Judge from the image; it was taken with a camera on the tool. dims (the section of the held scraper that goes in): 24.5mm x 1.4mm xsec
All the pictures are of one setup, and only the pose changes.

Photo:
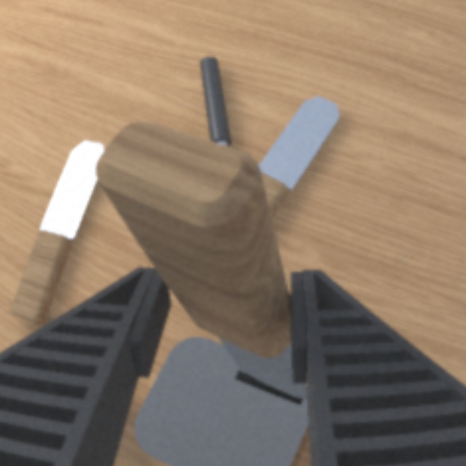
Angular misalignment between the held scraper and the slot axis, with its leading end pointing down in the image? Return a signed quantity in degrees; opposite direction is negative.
+4
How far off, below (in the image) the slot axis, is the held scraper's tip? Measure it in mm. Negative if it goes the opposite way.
+3.8
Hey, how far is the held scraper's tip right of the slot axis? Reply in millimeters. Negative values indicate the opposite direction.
+4.1
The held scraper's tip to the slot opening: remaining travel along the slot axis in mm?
Can't tell exactly when looking along the axis: probably 9 to 30 mm. A side view would settle it.

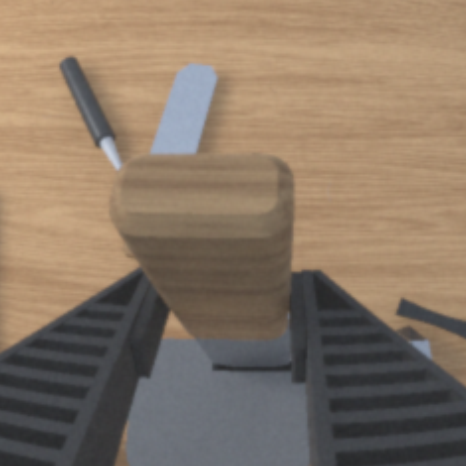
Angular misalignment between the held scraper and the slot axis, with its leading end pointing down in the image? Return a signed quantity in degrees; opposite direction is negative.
0
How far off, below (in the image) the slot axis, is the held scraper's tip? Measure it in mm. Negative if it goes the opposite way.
0.0
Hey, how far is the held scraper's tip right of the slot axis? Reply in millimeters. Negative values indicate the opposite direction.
0.0
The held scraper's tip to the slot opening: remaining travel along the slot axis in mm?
Can't tell exactly when looking along the axis: probably 0 to 5 mm. A side view would settle it.

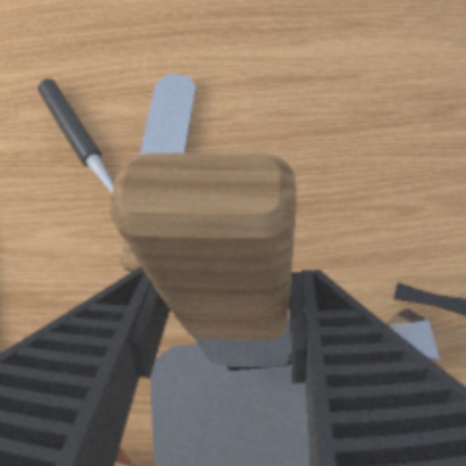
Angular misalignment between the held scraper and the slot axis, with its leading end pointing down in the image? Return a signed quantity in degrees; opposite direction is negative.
0
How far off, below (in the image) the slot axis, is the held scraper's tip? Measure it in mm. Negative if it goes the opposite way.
+2.4
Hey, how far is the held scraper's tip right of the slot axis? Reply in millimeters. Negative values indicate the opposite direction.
-5.0
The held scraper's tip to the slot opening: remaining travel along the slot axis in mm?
Can't tell exactly when looking along the axis: probably 0 to 11 mm. A side view would settle it.

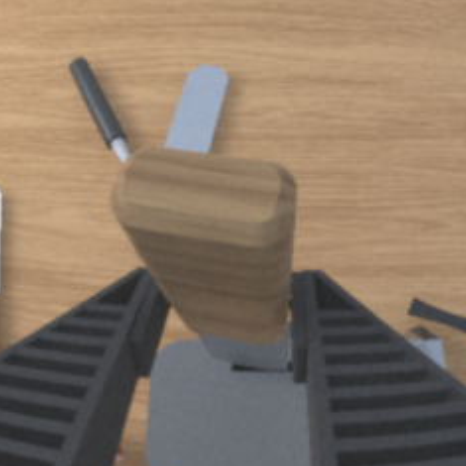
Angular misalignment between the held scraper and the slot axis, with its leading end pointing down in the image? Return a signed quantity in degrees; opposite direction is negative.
0
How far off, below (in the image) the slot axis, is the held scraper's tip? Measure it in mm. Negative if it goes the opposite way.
+0.2
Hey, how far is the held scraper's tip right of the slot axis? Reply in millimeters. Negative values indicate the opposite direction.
-6.7
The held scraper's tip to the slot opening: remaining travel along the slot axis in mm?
Can't tell exactly when looking along the axis: probably 0 to 6 mm. A side view would settle it.

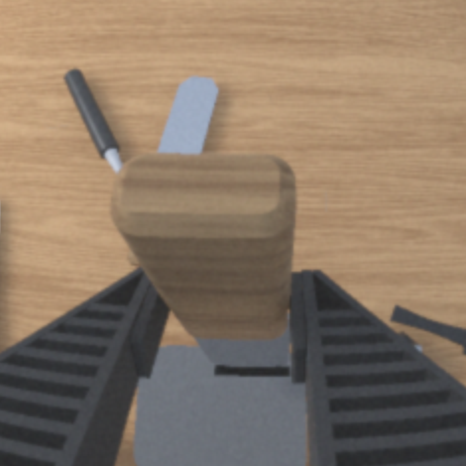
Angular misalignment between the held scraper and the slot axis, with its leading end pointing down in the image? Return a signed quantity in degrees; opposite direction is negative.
0
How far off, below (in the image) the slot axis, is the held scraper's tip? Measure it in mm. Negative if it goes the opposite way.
0.0
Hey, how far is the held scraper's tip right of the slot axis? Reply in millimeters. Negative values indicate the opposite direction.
0.0
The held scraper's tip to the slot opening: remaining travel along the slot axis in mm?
Can't tell exactly when looking along the axis: probably 0 to 16 mm. A side view would settle it.

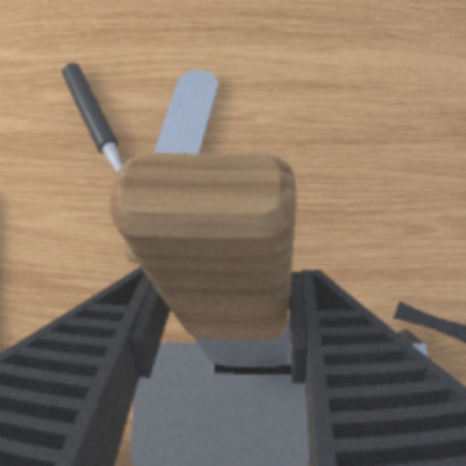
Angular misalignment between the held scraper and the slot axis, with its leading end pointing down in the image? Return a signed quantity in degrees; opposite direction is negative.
0
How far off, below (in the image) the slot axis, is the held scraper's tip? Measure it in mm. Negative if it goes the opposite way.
-0.2
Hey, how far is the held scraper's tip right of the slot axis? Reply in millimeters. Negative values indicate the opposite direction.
-0.5
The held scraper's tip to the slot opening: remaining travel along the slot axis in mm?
Can't tell exactly when looking along the axis: probably 0 to 10 mm. A side view would settle it.

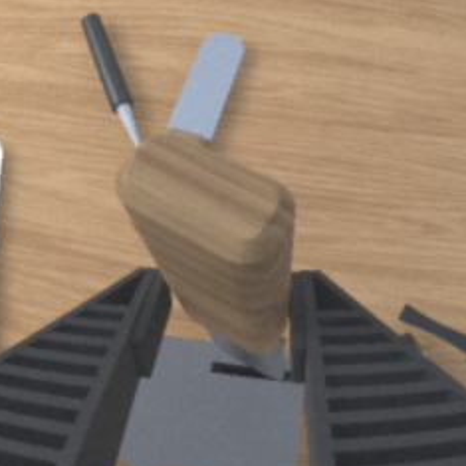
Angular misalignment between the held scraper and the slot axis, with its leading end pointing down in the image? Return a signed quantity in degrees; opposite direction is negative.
+7
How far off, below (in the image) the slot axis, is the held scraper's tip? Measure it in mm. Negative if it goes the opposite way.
-2.0
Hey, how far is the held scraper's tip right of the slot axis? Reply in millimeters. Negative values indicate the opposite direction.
+0.1
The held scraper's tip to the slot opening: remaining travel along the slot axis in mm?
Can't tell exactly when looking along the axis: probably 0 to 7 mm. A side view would settle it.
